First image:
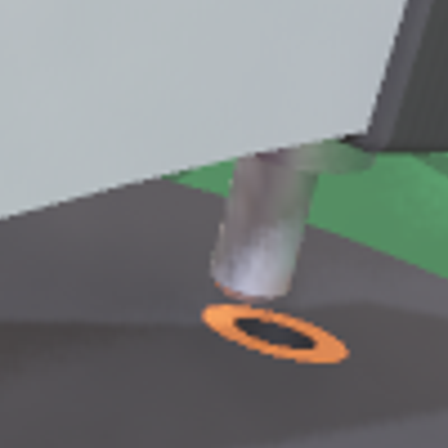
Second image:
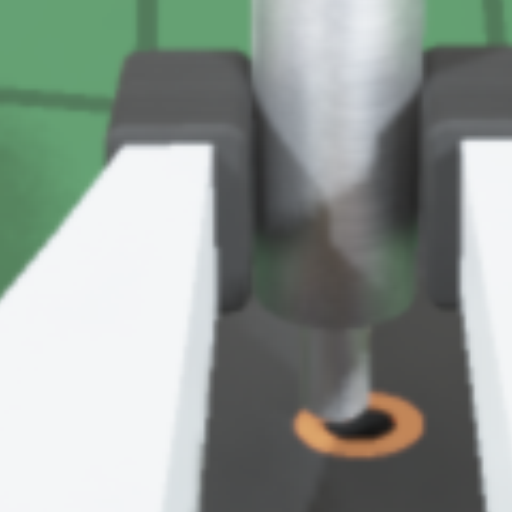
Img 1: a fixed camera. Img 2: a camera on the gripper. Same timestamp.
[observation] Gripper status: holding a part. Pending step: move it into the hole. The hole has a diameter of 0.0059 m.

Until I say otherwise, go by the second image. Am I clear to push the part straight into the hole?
Not yet. Swing the part's tail end 4.5° farther from the camera, pivoting on its tip. Shift the part 2 mm right and 2 mm farther from the camera. Then slide it straight in.
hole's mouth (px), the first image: [275, 333]
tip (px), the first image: [245, 291]
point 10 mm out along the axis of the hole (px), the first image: [316, 194]
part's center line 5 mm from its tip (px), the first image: [263, 222]
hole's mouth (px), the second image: [359, 424]
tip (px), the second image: [333, 408]
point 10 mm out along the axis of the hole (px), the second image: [358, 310]
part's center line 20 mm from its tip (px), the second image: [336, 182]
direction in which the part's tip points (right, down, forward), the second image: [-0.01, 0.89, 0.46]
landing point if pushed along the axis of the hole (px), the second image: [333, 435]
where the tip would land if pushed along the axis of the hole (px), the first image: [236, 324]
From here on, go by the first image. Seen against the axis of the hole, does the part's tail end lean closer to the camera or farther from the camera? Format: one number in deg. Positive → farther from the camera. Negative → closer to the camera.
-4.4
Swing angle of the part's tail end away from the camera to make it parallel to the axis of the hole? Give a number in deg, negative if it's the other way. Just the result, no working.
4.4
